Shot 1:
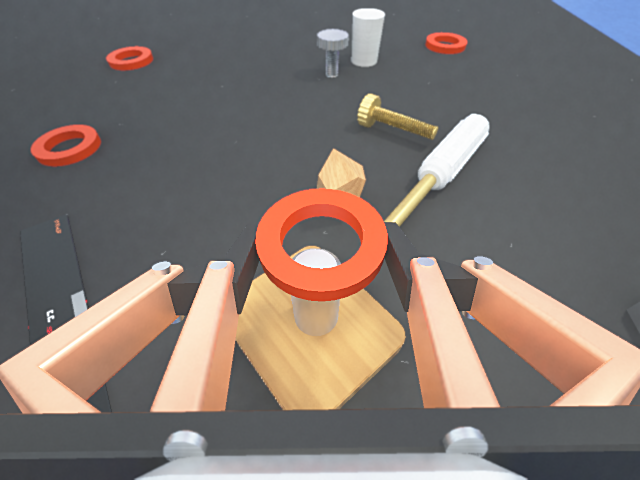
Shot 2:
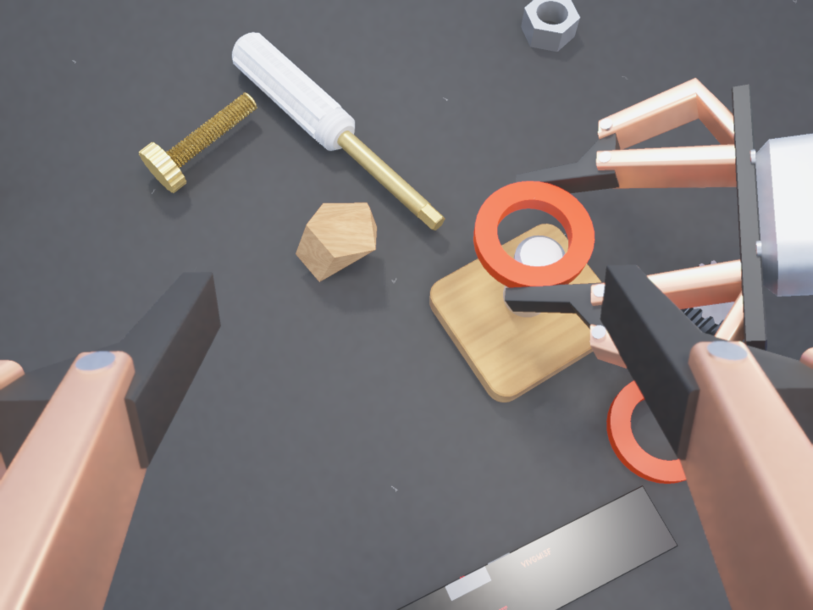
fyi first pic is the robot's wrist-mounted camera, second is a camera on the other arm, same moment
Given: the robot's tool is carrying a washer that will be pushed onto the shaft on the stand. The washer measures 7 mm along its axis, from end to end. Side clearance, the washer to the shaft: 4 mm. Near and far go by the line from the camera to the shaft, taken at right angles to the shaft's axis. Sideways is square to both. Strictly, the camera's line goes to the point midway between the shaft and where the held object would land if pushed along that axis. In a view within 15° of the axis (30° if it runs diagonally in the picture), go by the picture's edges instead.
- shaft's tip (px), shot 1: x=314, y=267
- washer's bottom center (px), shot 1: x=321, y=245
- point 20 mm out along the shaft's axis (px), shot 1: x=313, y=230
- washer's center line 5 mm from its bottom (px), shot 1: x=321, y=236
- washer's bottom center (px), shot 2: x=531, y=240
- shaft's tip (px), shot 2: x=541, y=255
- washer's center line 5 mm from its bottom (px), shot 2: x=533, y=234
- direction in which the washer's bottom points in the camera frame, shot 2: [-0.01, 0.39, 0.92]
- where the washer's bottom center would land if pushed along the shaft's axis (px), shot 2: x=528, y=248
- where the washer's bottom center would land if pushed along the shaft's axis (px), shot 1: x=321, y=255
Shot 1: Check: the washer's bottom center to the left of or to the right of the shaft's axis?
right
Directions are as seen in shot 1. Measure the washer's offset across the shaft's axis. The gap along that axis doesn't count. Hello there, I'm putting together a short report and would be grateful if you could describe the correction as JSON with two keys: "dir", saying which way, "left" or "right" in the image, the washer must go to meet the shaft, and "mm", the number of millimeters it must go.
{"dir": "left", "mm": 2.5}
